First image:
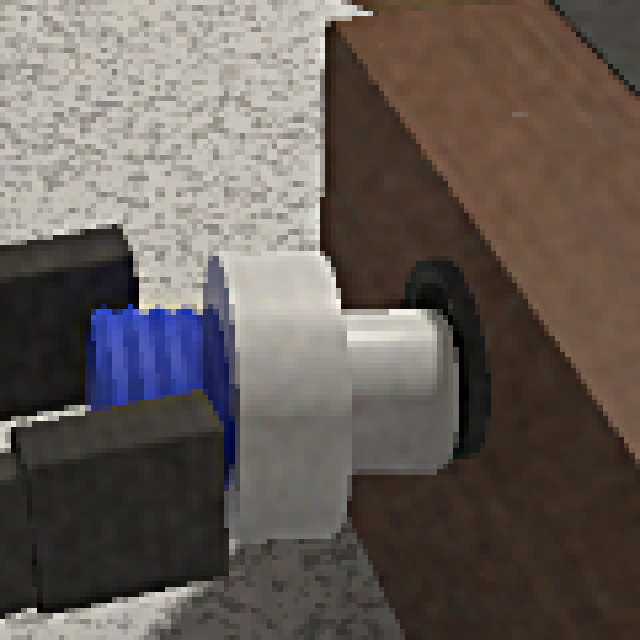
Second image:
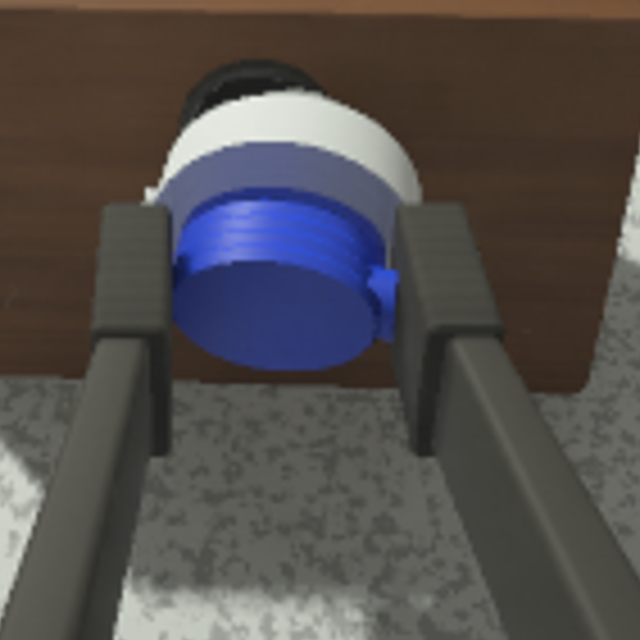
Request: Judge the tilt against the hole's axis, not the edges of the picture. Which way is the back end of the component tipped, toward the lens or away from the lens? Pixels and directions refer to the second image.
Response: Toward the lens

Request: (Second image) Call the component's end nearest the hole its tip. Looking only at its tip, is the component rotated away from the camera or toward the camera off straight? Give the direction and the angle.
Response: Away from the camera, 4°

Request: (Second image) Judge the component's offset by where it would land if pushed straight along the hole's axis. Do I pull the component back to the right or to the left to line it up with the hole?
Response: left

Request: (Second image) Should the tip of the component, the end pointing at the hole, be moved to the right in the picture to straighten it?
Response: No

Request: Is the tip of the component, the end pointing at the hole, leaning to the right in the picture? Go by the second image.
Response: Yes

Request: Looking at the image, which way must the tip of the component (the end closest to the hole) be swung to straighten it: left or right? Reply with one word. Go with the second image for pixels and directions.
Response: left
